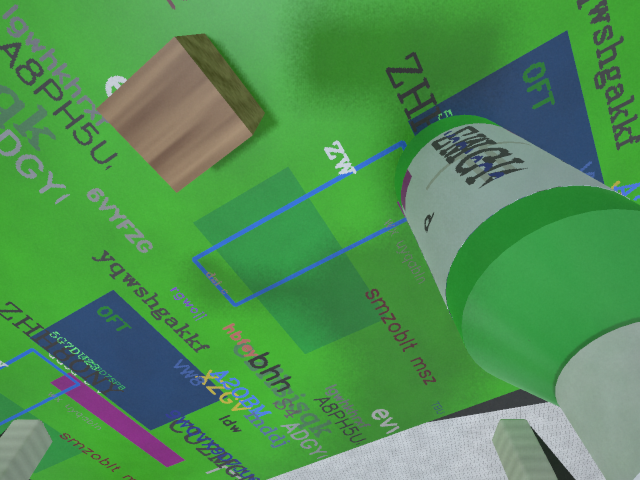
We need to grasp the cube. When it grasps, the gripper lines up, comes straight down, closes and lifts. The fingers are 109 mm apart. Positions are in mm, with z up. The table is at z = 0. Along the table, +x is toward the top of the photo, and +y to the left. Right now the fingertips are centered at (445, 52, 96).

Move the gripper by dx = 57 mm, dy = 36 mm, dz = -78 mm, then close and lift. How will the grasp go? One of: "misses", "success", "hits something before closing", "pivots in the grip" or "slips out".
success

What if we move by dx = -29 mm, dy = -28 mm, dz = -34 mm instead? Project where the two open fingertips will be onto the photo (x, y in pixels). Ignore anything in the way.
(214, 393) and (516, 393)

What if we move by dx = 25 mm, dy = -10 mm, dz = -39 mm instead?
(131, 258) and (494, 260)
